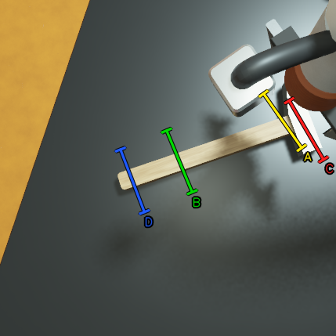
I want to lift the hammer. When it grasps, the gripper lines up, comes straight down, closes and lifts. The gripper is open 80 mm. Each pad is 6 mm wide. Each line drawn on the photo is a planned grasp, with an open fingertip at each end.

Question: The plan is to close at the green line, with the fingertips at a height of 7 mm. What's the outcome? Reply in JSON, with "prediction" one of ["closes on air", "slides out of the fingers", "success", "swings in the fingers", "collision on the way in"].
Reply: {"prediction": "swings in the fingers"}
